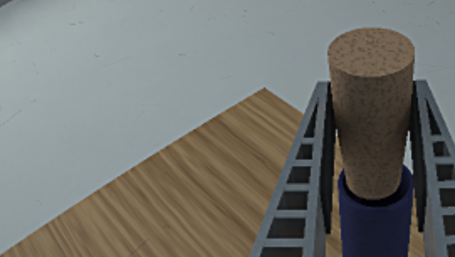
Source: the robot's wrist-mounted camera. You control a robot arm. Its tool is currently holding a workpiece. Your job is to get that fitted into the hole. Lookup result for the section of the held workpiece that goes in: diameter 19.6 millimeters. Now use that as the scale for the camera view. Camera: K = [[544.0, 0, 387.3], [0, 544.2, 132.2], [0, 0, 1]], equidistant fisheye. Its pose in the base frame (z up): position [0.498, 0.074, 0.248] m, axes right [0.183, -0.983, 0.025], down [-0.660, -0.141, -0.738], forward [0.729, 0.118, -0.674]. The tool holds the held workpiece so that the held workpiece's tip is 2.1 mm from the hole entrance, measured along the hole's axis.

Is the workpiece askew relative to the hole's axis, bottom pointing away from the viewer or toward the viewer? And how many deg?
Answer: Away, 0.5°
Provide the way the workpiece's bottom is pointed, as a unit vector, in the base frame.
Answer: [0.01, -0.02, -1.00]
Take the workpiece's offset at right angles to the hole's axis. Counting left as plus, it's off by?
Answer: 0.8 mm
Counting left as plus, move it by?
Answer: -0.8 mm
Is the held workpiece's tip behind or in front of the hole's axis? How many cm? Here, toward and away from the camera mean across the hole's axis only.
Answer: In front, 0.09 cm
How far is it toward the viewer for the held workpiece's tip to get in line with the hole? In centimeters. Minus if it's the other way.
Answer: -0.09
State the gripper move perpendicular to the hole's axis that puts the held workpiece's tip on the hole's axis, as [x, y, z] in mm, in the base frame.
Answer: [1.0, -0.6, 0.0]
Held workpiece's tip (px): (373,178)
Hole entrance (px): (376,181)
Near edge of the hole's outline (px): (375,207)
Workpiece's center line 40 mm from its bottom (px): (371,67)
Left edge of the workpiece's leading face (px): (346,178)
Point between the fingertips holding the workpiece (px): (372,102)
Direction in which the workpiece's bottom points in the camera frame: [-0.01, 0.73, 0.68]
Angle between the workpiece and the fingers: 90.0°
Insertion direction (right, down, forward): [-0.02, 0.74, 0.67]
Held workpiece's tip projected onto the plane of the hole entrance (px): (373,183)
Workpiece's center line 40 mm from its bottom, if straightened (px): (374,66)
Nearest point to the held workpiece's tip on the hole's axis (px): (376,176)
